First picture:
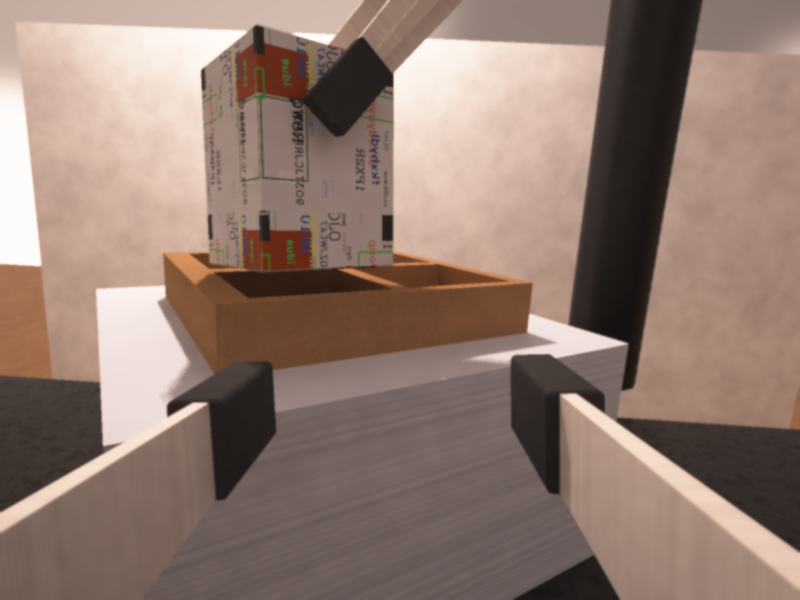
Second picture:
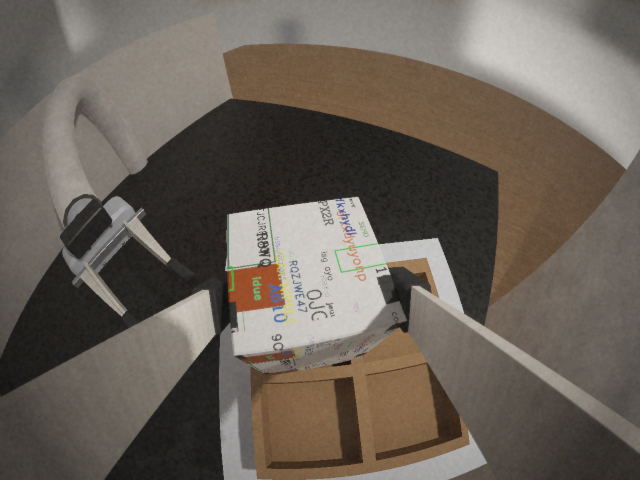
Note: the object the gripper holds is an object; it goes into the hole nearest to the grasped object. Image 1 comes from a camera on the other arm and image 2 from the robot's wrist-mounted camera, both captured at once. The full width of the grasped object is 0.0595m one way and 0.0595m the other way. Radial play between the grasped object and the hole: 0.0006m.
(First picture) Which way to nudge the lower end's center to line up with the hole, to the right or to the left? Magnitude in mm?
0.1 mm left
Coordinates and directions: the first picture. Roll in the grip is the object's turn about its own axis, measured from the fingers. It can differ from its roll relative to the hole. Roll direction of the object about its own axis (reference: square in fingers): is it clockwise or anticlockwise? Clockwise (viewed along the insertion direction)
Anticlockwise
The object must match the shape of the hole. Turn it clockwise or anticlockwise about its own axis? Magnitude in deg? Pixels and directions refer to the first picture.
7 deg clockwise
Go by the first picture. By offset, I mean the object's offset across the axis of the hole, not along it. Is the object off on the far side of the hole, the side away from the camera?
Yes
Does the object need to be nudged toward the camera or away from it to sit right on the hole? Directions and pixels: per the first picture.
Toward it
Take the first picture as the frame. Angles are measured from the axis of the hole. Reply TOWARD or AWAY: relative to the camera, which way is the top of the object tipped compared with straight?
AWAY
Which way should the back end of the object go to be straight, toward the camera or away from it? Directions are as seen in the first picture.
Toward the camera, by 5°.
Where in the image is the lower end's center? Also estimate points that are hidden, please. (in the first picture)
(299, 265)
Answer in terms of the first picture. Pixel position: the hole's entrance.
(299, 280)
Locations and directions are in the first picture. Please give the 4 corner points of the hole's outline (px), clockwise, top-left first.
(213, 271), (333, 267), (393, 289), (248, 298)
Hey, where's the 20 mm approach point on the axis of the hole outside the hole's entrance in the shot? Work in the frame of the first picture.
(299, 234)
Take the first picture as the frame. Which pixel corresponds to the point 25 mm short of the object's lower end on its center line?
(298, 208)
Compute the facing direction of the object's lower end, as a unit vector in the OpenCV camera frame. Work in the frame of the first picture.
[-0.01, 0.99, 0.14]
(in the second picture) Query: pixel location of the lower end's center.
(305, 325)
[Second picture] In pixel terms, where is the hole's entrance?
(301, 326)
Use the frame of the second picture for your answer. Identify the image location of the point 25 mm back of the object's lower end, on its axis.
(305, 313)
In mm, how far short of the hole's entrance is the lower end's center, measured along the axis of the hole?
6.2 mm
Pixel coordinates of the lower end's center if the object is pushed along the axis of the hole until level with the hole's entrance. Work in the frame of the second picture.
(306, 327)
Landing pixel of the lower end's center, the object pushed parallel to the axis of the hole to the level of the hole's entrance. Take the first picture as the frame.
(299, 278)
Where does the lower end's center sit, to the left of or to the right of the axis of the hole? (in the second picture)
Right
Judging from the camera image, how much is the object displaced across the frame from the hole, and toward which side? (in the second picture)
2.6 mm toward the right
